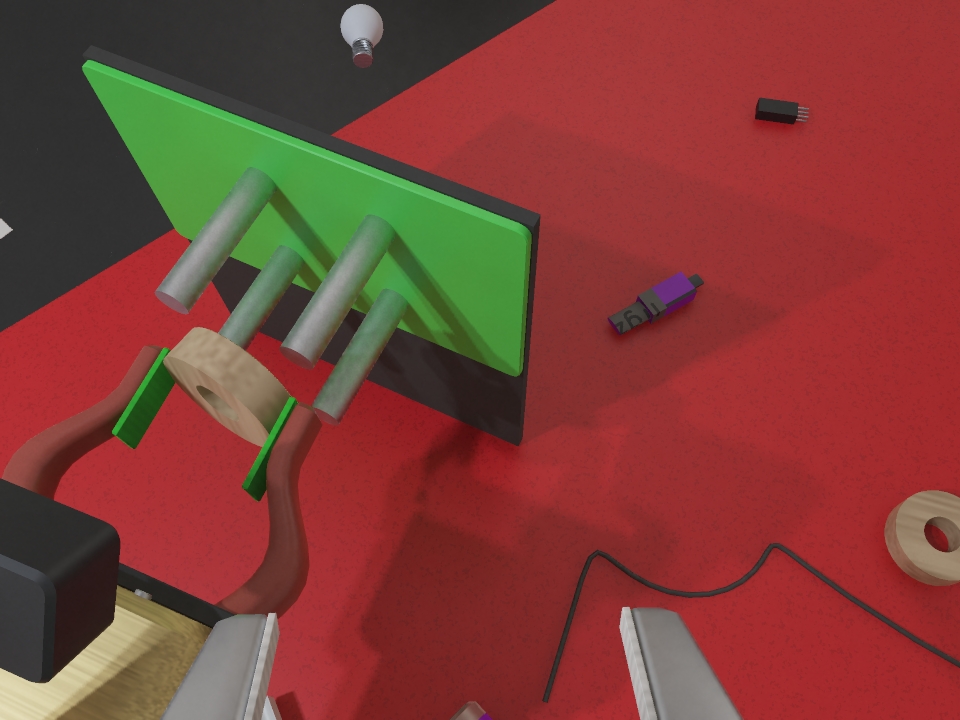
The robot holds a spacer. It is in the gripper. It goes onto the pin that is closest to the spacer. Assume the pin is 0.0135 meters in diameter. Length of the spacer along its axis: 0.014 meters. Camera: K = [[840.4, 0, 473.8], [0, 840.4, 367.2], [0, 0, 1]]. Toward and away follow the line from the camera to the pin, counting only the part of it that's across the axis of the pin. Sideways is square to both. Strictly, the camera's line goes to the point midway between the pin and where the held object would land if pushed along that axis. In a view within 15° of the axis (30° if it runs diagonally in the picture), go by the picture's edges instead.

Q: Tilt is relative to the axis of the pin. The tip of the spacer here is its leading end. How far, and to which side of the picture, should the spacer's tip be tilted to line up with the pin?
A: 8° to the left
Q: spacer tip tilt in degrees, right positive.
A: 8
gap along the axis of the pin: 13 mm
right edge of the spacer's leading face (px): (296, 415)
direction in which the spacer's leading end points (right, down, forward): [0.54, -0.73, 0.42]
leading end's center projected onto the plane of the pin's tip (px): (264, 344)
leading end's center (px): (244, 373)
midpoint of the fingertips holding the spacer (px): (235, 380)
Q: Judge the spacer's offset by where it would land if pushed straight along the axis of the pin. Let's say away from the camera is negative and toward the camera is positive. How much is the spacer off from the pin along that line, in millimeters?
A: -6 mm
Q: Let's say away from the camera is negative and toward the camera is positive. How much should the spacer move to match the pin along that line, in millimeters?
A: +6 mm
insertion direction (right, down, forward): [0.44, -0.81, 0.38]
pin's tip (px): (296, 358)
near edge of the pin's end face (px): (299, 353)
